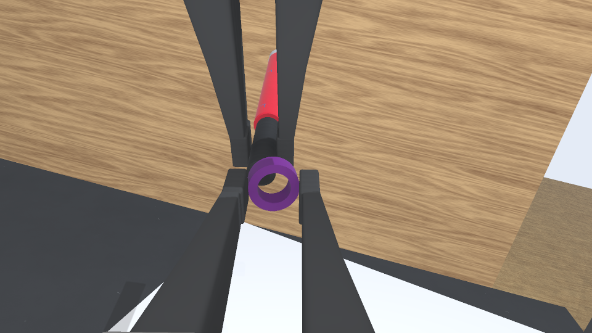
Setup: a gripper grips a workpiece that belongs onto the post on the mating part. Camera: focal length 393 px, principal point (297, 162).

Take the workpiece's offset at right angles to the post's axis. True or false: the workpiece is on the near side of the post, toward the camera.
True
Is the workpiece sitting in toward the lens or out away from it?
in
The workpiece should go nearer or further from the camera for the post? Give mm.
Further, 0.7 mm.
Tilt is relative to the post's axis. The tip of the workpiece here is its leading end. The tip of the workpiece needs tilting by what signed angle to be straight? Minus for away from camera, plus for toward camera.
+9°
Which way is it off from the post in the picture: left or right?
Right
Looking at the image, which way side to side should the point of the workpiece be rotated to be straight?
Right
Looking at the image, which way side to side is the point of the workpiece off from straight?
Left
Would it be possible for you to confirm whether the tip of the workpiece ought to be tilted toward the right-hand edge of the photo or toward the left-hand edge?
It ought to be tilted toward the right-hand edge.
